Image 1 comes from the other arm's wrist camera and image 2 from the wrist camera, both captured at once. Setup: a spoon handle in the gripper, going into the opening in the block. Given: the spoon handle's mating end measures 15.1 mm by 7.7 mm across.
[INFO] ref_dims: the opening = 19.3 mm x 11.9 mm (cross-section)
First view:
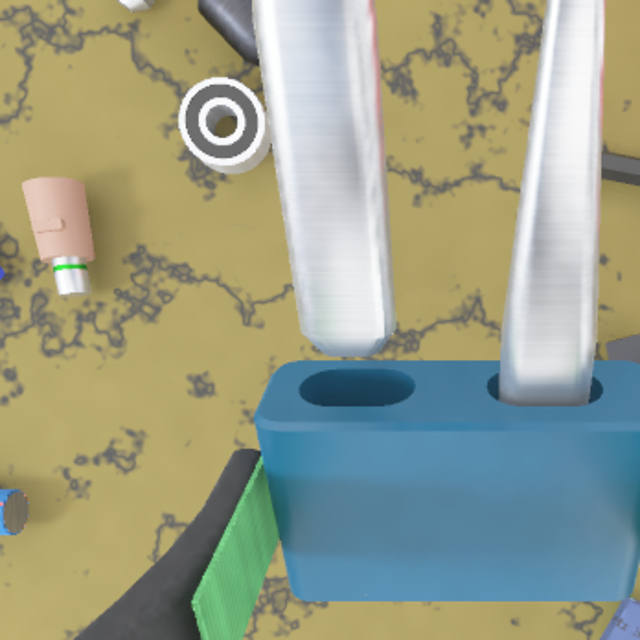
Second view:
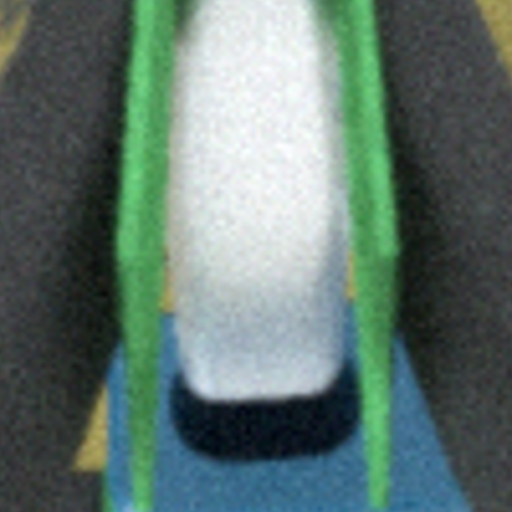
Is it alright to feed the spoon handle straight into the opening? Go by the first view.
Yes. It's lined up and straight, so slide it straight in.
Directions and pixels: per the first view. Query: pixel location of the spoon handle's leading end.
[351, 350]
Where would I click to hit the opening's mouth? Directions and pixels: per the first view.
[357, 387]
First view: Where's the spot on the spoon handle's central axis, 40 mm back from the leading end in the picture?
[321, 69]
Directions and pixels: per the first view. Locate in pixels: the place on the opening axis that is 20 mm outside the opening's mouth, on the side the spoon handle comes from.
[345, 272]
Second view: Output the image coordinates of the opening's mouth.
[267, 399]
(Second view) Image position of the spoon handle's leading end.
[261, 371]
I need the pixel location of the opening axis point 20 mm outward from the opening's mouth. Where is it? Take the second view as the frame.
[266, 322]
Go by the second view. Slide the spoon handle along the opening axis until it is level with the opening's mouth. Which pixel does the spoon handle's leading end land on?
[262, 396]
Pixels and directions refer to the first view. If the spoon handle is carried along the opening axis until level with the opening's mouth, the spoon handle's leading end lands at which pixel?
[355, 385]
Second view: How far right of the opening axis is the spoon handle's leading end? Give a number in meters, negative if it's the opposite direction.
-0.0005
